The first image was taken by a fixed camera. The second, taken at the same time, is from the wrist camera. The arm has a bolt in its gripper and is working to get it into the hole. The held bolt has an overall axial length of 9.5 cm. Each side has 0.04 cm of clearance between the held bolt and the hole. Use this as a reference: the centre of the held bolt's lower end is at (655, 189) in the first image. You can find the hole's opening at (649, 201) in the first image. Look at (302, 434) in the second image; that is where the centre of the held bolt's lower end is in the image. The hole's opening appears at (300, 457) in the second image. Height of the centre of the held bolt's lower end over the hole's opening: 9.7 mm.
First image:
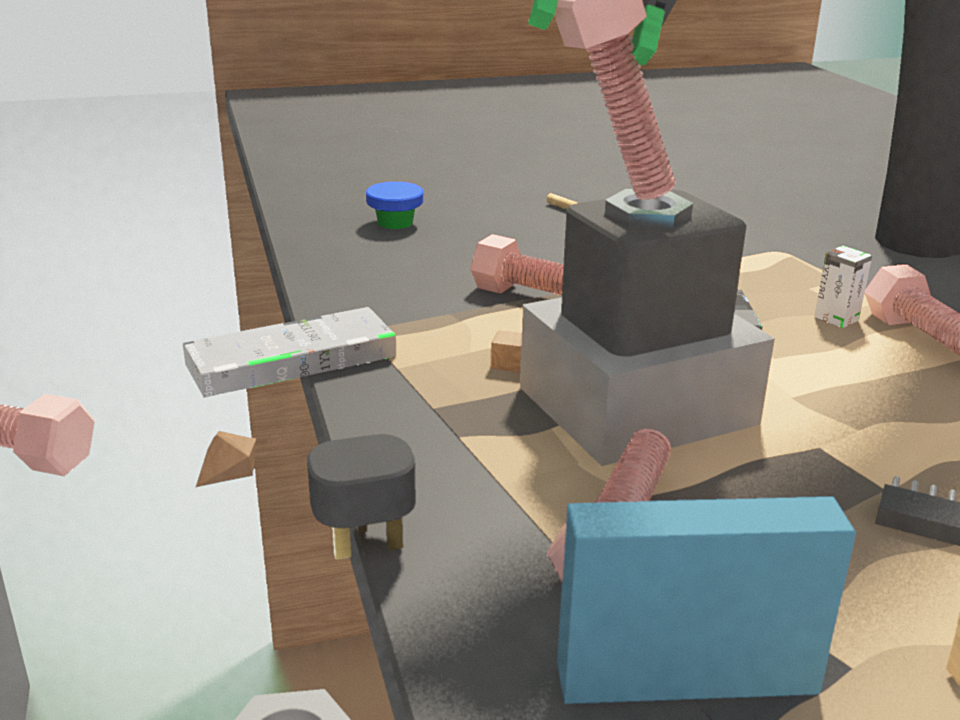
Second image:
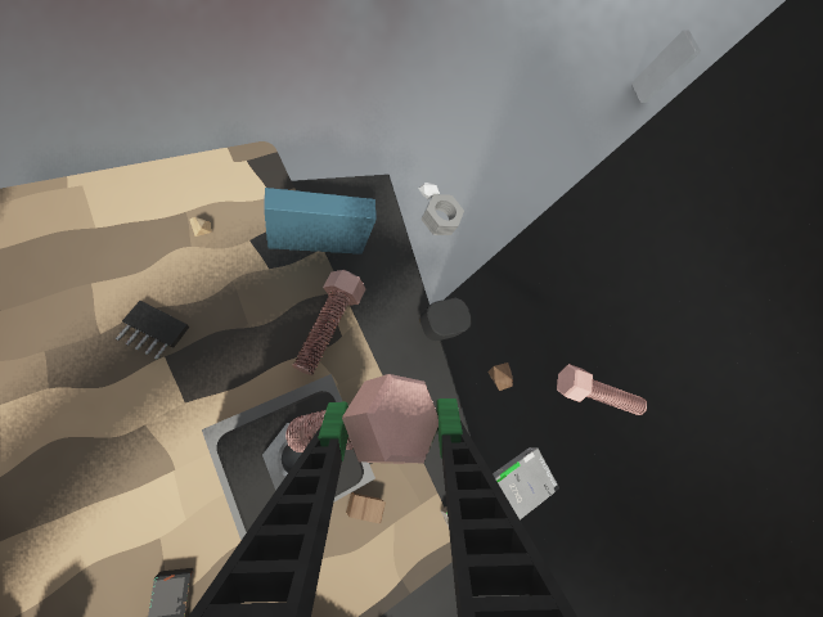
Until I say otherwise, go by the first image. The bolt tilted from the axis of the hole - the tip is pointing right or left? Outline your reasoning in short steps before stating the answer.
Tip at (655, 189)
50 mm back along its center line: (623, 88)
If it were straight, that would be at (665, 79)
The difference has a component of 41.5 px left
At about 2.32 px/mm, that's 41.5 / 2.32 = 17.9 mm
Its back end leans asin(17.9 / 50) = 21° that way, so its tip points right
Final answer: right
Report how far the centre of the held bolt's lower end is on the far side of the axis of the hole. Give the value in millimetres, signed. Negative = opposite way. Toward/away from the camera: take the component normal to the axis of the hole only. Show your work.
Tip at (655, 189), hole at (649, 201)
Gap along the axis ≈ 9.7 mm
Pushed straight in, it lands at (653, 210)
Its miss has a component of 8.3 px toward the camera
Scale that way ≈ 0.69 px/mm
Offset = 8.3 / 0.69 = 12.0 mm
Final answer: -12.0
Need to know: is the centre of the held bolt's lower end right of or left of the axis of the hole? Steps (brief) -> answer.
Tip at (655, 189), hole at (649, 201)
Gap along the axis ≈ 9.7 mm
Pushed straight in, it lands at (653, 210)
Its miss has a component of 4.9 px right
Scale that way ≈ 2.16 px/mm
Offset = 4.9 / 2.16 = 2.3 mm
Final answer: right
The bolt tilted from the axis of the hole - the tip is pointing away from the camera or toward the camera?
away
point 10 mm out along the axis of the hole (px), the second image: (301, 457)
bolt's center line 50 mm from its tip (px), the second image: (348, 427)
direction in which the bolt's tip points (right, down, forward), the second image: [-0.63, 0.30, 0.72]
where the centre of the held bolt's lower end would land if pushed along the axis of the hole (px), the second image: (301, 434)
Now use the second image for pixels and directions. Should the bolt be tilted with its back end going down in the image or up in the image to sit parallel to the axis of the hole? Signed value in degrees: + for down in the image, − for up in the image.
3
